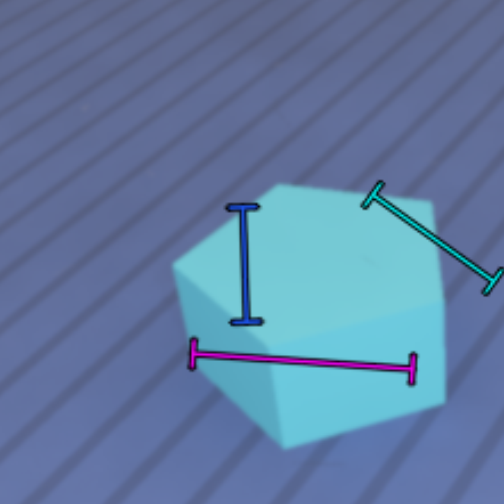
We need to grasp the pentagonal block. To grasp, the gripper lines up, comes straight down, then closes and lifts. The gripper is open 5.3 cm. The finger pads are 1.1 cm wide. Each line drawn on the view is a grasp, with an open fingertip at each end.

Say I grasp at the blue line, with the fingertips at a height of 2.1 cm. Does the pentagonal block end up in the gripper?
No.
